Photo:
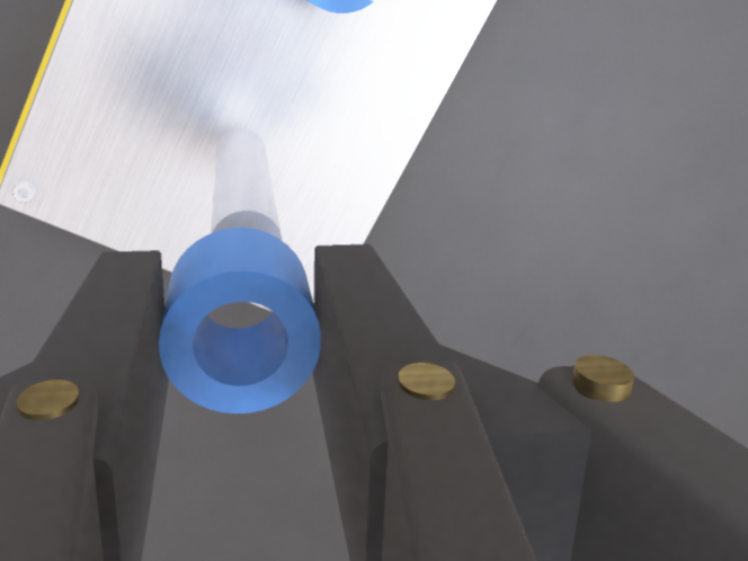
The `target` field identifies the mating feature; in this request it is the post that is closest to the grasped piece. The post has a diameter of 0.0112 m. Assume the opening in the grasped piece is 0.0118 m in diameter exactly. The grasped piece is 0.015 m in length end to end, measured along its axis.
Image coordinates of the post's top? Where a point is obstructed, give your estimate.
(246, 244)
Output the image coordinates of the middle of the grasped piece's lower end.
(239, 291)
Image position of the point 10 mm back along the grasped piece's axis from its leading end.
(240, 326)
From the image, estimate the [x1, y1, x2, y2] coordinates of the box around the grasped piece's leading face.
[168, 226, 307, 352]
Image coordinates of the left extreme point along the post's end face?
(209, 246)
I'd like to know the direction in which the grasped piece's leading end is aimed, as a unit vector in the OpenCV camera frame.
[-0.10, -0.30, 0.95]
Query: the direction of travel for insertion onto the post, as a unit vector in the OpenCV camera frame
[-0.09, -0.31, 0.95]
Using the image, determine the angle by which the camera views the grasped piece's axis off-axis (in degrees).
27
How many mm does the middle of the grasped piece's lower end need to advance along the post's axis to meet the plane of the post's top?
9 mm
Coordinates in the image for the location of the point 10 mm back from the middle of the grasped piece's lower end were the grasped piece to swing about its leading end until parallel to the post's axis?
(239, 326)
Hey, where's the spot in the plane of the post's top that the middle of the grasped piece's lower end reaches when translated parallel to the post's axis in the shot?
(238, 264)
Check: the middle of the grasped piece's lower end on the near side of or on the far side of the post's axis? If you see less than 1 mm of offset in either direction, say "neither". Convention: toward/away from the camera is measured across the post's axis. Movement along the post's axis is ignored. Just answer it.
Far side
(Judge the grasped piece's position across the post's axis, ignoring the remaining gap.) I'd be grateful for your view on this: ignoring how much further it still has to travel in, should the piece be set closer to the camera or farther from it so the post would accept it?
closer
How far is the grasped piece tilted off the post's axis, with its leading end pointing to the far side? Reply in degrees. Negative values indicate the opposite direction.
0
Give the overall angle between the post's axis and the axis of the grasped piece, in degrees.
0
